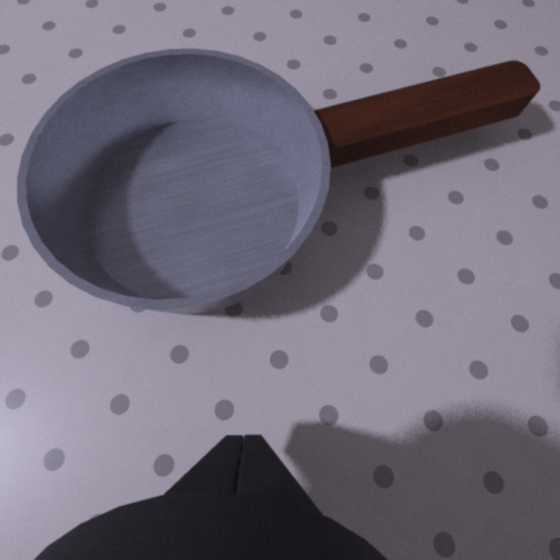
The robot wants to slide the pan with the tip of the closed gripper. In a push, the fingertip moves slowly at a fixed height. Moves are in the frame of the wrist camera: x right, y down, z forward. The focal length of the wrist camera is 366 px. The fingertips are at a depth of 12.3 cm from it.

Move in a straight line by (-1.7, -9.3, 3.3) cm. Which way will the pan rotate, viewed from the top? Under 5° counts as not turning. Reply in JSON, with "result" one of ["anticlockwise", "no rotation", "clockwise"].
{"result": "no rotation"}

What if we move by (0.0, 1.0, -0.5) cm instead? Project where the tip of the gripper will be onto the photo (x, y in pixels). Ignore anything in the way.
(242, 488)
